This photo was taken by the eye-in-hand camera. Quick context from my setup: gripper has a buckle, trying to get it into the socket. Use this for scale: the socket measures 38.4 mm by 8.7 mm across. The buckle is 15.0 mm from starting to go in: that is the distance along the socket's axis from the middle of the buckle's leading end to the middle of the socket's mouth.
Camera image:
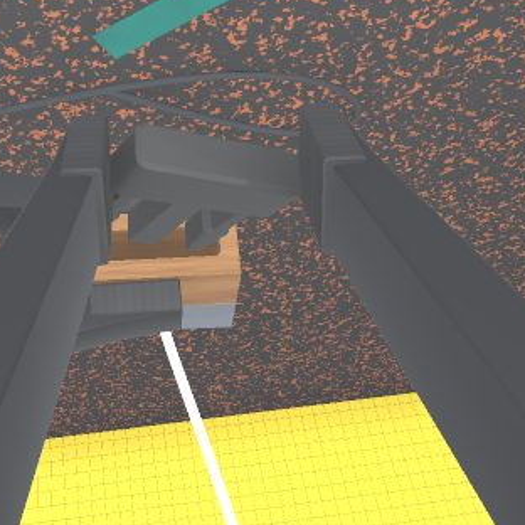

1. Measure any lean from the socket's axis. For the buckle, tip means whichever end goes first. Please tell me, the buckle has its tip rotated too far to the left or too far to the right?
Too far to the left.
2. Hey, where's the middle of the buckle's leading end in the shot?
[140, 229]
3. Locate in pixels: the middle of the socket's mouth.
[150, 243]
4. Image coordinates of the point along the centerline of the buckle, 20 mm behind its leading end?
[174, 200]
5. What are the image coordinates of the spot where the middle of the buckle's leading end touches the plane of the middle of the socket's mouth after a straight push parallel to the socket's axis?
[143, 248]
